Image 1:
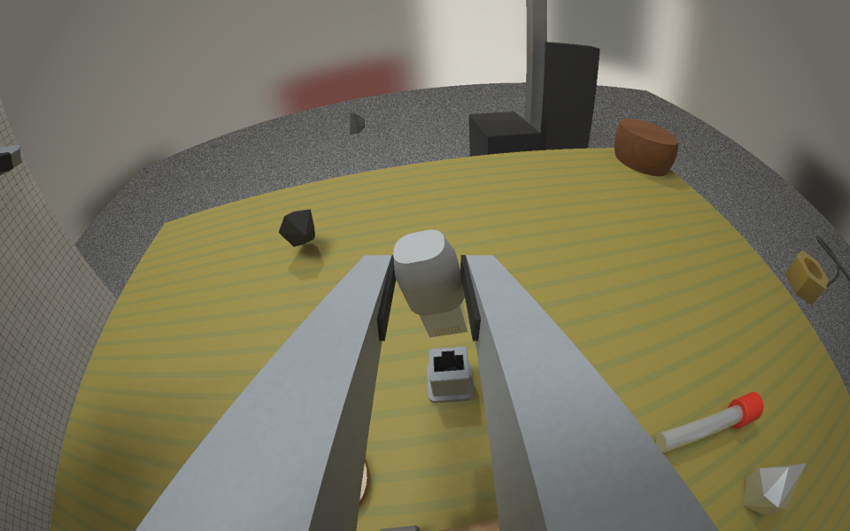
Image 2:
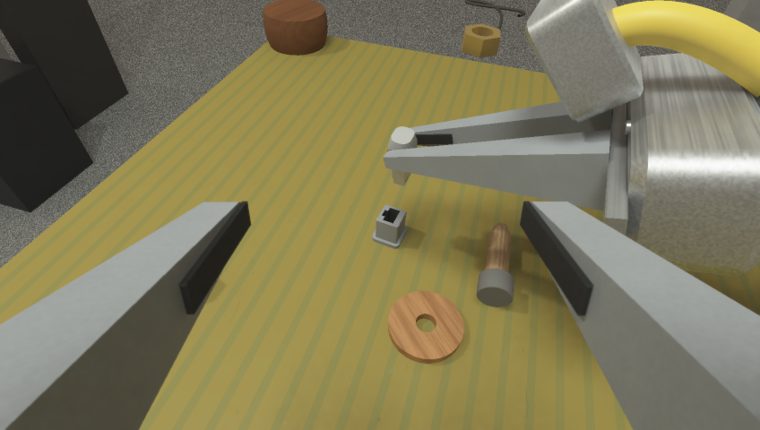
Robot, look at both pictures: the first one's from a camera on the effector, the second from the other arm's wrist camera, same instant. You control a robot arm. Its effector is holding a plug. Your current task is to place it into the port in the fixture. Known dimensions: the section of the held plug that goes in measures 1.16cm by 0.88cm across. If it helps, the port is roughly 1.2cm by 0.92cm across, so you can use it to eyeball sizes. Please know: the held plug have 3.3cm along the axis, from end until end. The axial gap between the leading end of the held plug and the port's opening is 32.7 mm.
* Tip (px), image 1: x=448, y=326
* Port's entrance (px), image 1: x=448, y=363
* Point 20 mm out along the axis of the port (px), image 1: x=446, y=336
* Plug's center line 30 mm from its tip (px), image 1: x=422, y=255
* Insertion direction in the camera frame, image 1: [0.09, 0.71, 0.70]
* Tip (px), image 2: x=402, y=177
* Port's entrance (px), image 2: x=391, y=215
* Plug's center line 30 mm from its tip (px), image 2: x=402, y=139
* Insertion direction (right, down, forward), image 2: [-0.04, 0.69, 0.72]
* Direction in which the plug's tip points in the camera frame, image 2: [0.04, 0.58, 0.82]
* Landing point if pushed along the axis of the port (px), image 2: x=398, y=217
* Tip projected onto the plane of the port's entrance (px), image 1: x=451, y=373
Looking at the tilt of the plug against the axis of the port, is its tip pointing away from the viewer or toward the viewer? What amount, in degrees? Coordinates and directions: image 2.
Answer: Away, 8.9 deg
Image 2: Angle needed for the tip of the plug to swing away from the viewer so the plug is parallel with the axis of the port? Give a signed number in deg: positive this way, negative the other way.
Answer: -8.9
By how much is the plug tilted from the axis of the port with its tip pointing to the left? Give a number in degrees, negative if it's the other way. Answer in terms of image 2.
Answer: -3.9
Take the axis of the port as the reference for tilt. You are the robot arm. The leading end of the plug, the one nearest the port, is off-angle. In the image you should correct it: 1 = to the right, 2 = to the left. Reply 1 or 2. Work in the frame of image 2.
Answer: 2
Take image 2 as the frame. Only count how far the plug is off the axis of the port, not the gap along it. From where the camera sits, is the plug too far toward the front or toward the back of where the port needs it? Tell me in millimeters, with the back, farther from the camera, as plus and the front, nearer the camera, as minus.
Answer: -0.8 mm
